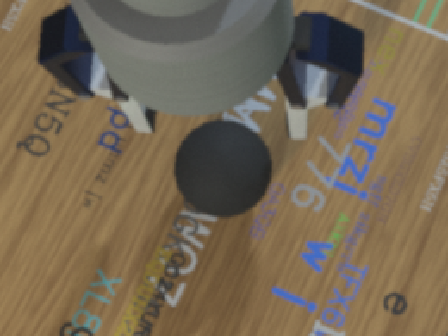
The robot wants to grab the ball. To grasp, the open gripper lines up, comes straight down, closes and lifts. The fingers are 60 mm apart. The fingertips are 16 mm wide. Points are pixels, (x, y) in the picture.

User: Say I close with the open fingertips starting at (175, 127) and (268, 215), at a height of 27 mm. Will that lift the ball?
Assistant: Yes.
